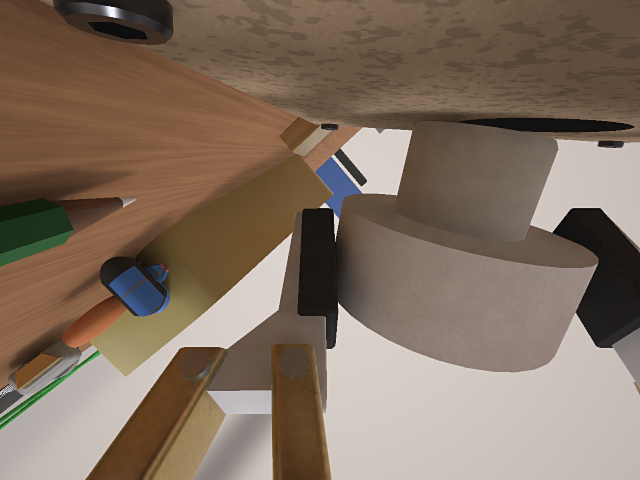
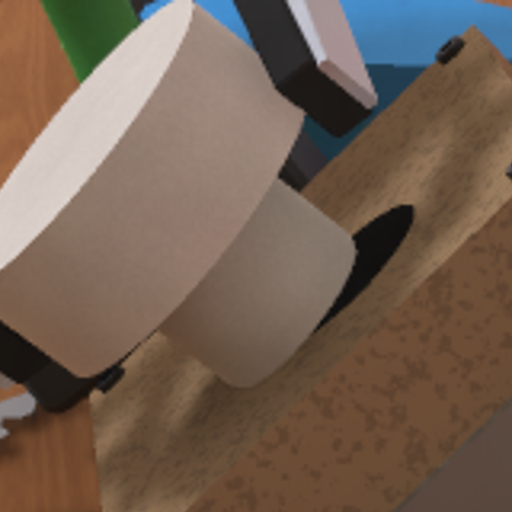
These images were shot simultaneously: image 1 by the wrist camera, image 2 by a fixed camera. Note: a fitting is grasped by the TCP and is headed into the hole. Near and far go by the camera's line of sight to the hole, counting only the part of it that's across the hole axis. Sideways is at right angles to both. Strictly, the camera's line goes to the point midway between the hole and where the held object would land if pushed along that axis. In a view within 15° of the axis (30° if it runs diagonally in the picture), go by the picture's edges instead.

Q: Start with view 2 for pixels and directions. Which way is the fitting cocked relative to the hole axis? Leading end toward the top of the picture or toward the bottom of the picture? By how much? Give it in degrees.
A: Up, 6 deg
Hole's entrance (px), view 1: (535, 126)
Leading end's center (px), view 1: (481, 131)
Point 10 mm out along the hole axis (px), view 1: (522, 175)
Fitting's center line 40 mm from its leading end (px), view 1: (433, 293)
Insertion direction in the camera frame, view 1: [0.07, -0.96, -0.28]
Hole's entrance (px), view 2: (343, 275)
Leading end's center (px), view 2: (296, 314)
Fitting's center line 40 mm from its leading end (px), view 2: (77, 146)
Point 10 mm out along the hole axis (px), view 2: (295, 229)
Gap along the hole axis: 1.5 mm
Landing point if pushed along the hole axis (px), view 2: (303, 321)
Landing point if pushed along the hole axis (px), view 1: (483, 124)
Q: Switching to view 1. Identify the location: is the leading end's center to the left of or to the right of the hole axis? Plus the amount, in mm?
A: Left, 9.5 mm
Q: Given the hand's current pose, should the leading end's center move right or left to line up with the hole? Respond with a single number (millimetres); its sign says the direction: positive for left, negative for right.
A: -9.5
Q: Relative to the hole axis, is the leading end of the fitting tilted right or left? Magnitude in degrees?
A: Right, 5 deg
